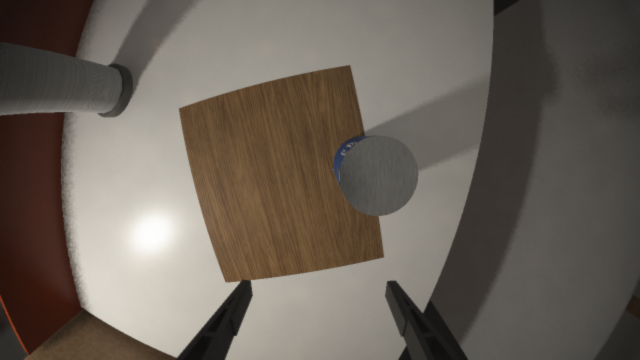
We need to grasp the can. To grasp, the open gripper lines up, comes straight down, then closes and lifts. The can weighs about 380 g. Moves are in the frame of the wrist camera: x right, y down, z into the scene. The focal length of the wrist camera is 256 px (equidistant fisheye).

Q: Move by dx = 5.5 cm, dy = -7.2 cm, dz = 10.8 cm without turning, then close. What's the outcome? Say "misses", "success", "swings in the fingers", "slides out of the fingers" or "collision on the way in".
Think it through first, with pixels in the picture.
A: Open fingertips: [334, 173] and [413, 173]
Their height above the table: 8.6 cm
Way in: clear.
The fingers overlap it by 2.4 cm from their tips.
Width at the pads: 7.3 cm
Once gripped, the pads press on it head-on.
Weight: about 380 g
Center of mass: [369, 169], 0.1 cm horizontally from the middle of where it's gripped
The pads can hold that.
Answer: success

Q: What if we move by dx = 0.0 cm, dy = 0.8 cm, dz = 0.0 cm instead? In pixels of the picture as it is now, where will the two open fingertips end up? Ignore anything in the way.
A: [253, 299] and [384, 300]

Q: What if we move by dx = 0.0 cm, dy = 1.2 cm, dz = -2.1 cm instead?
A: [244, 322] and [393, 323]
